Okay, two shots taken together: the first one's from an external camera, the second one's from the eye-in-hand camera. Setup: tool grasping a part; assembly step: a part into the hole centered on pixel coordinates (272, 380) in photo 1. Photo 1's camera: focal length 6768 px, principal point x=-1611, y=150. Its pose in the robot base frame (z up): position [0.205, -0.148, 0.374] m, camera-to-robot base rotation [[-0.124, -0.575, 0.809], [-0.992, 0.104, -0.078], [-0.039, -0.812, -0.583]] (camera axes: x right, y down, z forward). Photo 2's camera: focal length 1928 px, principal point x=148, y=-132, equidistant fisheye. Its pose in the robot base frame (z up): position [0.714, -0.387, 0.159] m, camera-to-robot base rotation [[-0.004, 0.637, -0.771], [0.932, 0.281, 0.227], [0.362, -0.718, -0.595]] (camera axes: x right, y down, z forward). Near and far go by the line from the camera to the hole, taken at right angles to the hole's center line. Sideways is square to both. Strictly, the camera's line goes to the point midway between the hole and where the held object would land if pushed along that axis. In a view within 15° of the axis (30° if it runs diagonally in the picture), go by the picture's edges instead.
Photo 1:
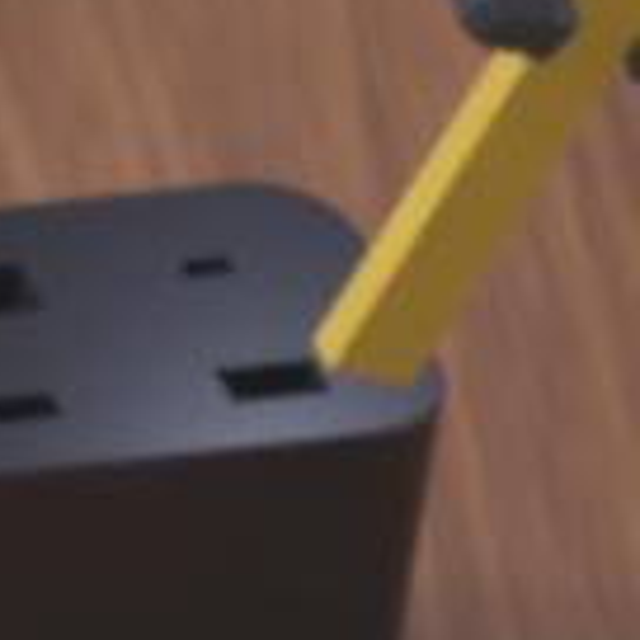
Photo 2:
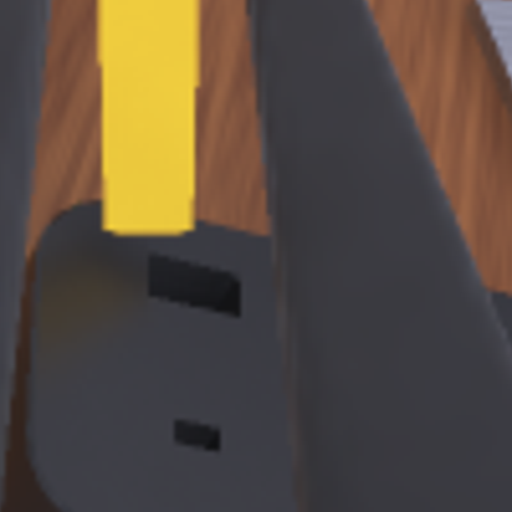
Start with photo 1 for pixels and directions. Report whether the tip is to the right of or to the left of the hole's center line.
Right
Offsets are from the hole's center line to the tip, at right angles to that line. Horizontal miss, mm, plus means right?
6.4 mm
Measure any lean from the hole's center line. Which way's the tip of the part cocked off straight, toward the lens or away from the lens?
Toward
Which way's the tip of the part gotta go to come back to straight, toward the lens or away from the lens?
Away
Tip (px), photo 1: x=360, y=365
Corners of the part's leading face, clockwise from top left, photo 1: x=312, y=342, x=391, y=359, x=407, y=389, x=328, y=372
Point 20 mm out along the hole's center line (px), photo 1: x=304, y=177
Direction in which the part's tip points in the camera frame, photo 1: [-0.33, 0.77, 0.54]
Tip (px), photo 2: x=148, y=217
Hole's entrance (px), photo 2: x=194, y=285
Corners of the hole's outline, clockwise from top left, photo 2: x=149, y=252, x=239, y=274, x=240, y=317, x=149, y=296
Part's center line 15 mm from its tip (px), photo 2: x=148, y=89
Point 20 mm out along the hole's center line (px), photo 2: x=291, y=137
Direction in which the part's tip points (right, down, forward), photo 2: [0.00, 0.79, 0.61]
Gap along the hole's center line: 0.33 cm
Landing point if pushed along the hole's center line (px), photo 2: x=134, y=240
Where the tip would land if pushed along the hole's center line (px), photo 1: x=354, y=398
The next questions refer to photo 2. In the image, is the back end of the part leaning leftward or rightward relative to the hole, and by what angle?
Leftward, 20°
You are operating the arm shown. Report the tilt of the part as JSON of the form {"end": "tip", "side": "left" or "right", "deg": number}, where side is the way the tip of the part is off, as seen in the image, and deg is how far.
{"end": "tip", "side": "right", "deg": 20}
